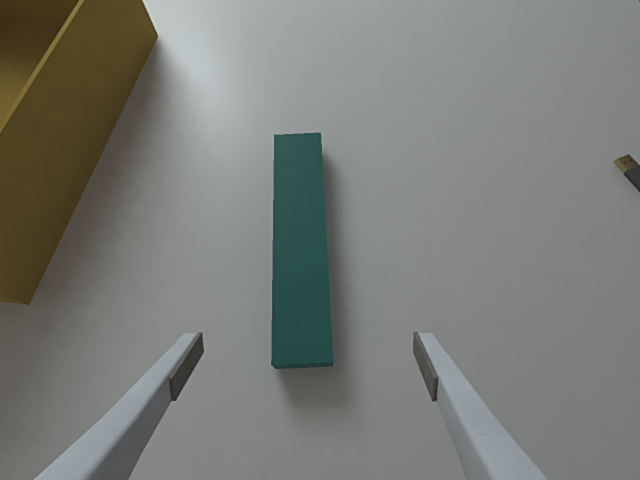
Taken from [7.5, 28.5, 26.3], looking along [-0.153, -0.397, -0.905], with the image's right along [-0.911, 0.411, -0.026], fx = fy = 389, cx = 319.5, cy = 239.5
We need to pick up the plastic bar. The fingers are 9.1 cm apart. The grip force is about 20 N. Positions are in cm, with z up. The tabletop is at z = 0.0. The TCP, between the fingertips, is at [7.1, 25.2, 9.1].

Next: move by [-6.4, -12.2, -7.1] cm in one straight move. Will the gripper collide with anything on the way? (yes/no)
no

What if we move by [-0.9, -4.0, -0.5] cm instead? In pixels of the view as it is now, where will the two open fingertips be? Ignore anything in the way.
[199, 261] and [384, 259]

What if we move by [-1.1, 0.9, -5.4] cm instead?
[255, 366] and [419, 366]
